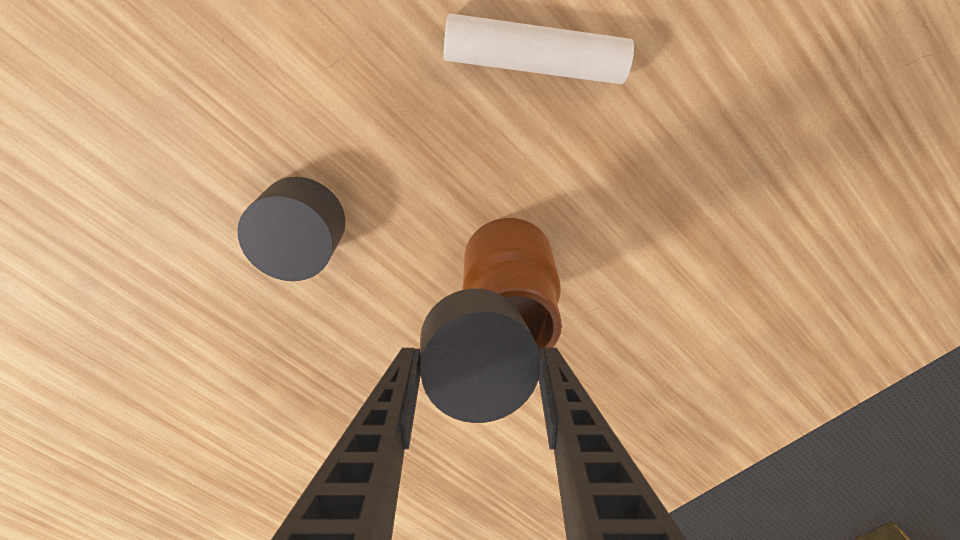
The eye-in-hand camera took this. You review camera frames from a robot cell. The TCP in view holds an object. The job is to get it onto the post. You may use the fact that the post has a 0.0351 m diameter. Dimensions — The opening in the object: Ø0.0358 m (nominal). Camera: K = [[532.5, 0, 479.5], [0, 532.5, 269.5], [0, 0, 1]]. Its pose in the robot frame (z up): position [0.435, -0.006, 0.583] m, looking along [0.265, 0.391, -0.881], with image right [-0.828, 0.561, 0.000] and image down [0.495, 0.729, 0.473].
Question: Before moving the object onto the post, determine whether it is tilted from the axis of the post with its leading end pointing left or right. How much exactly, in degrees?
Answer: left, 7.0 degrees
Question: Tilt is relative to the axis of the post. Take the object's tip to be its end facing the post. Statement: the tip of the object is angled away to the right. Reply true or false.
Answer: false
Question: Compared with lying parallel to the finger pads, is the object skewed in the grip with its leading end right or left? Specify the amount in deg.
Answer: left, 6.4 degrees
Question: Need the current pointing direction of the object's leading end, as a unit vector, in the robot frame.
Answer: [0.22, 0.12, -0.97]
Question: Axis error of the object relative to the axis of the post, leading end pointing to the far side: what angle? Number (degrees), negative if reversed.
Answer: 12.8
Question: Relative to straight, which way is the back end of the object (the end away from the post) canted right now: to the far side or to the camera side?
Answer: Camera side
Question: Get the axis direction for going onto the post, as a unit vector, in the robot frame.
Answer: [0.00, 0.00, -1.00]
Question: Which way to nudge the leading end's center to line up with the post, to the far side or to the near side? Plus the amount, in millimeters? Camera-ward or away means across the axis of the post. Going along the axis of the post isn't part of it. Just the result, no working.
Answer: far side, 1.5 mm
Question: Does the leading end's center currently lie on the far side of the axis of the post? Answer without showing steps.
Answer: no
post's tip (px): [515, 329]
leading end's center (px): [473, 339]
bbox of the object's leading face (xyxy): [420, 288, 525, 386]
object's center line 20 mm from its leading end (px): [479, 362]
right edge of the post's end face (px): [560, 327]
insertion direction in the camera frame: [0.00, -0.47, 0.88]
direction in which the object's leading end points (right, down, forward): [-0.11, -0.26, 0.96]
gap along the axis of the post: 7.5 mm
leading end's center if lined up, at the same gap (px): [516, 340]
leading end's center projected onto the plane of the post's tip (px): [473, 327]
